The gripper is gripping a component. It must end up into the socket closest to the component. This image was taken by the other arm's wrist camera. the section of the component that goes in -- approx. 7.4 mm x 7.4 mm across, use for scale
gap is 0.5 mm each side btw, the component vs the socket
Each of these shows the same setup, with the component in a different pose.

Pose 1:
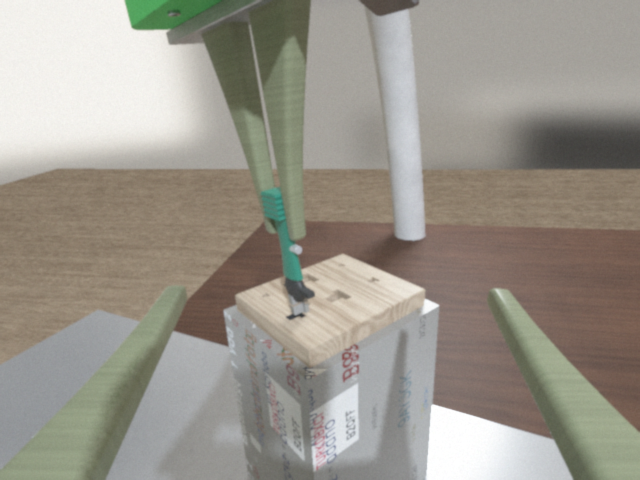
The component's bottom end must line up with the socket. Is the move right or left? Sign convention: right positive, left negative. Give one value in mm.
-2.6

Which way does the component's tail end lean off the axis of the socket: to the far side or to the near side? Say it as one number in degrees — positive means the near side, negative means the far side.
-3

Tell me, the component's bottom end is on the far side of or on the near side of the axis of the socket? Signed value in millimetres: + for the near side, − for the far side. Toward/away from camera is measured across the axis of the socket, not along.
-2.4
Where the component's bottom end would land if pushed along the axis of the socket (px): (299, 312)

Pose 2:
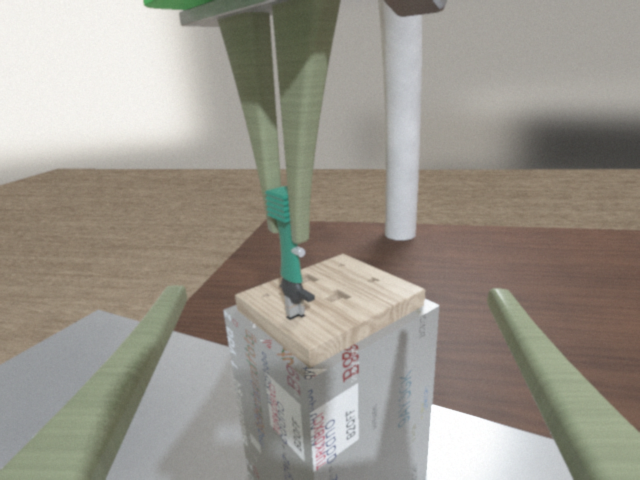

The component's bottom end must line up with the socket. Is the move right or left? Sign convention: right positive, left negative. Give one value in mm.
0.0

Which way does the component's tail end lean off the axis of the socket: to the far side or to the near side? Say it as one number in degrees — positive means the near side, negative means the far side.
0

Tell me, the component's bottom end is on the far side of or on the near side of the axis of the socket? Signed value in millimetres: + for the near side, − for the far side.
0.0
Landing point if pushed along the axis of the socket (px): (294, 315)
